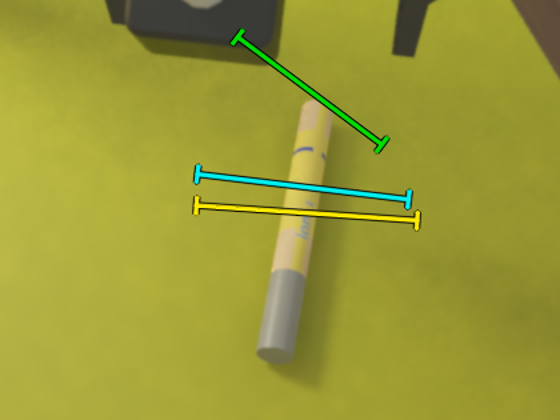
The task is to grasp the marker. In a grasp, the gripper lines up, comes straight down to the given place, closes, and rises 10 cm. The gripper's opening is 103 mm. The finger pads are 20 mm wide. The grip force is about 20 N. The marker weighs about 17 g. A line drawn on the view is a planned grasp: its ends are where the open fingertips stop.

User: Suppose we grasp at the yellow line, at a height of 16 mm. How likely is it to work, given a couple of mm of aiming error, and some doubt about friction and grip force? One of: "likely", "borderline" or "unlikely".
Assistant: unlikely
